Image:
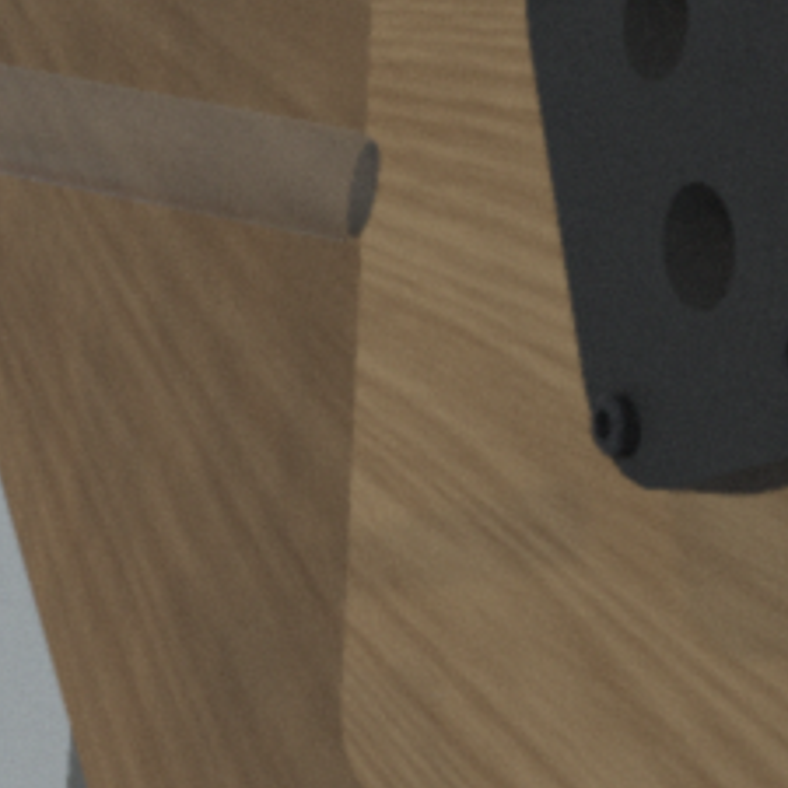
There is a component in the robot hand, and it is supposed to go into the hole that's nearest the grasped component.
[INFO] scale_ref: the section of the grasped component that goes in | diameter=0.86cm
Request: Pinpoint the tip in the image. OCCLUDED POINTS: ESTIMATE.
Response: (363, 189)
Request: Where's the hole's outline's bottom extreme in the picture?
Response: (698, 312)
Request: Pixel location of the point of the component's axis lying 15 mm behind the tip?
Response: (159, 149)
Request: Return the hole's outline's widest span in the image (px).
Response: 131
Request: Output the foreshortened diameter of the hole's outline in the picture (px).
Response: 72
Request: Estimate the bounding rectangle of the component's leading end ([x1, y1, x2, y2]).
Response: [347, 139, 379, 238]
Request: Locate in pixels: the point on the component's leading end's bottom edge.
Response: (354, 238)
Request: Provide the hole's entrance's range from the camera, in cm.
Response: 15.0 cm
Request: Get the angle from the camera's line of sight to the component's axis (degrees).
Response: 76
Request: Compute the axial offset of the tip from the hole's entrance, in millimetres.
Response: 22
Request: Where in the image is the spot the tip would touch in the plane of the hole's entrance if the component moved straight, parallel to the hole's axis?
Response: (681, 203)
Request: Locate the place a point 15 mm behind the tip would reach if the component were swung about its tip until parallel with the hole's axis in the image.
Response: (159, 179)
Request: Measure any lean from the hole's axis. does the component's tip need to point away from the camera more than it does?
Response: yes
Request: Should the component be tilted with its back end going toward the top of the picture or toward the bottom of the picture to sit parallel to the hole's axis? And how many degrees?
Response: 9° down
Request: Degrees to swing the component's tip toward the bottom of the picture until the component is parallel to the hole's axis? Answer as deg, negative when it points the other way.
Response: -9
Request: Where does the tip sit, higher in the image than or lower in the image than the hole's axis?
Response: Higher
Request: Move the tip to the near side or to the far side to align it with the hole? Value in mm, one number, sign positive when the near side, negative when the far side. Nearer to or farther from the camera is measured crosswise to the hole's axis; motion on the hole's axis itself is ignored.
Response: 2
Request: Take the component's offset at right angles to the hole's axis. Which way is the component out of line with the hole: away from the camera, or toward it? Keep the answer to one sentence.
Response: It is out of line away from the camera.
